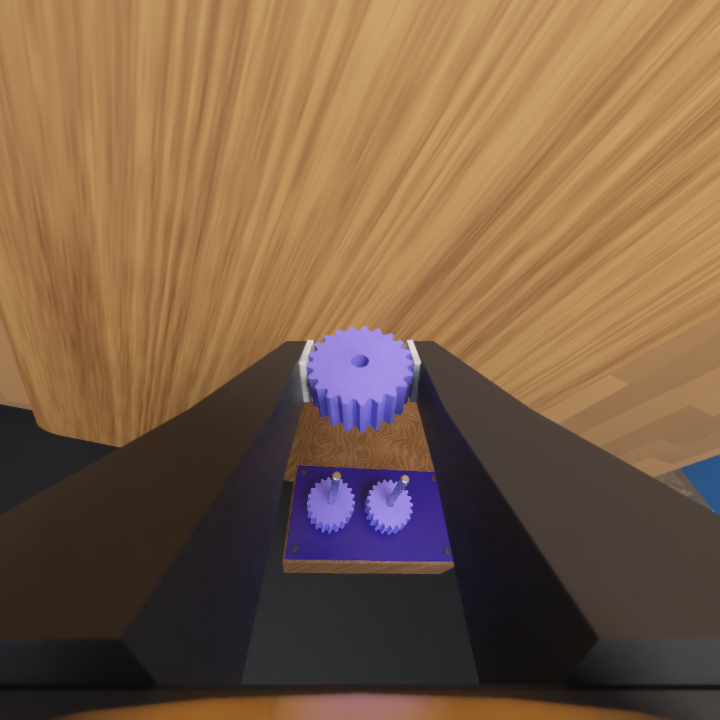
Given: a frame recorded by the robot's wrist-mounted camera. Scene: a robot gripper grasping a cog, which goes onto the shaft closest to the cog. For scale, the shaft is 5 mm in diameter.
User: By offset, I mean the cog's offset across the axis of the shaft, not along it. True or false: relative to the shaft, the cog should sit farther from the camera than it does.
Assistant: True
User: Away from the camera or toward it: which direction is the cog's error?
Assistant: Toward the camera.
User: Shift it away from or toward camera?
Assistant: Away
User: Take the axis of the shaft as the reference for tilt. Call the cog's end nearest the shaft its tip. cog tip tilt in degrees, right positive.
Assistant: 8
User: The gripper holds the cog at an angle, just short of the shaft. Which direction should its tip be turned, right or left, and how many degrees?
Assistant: Left, 8 degrees
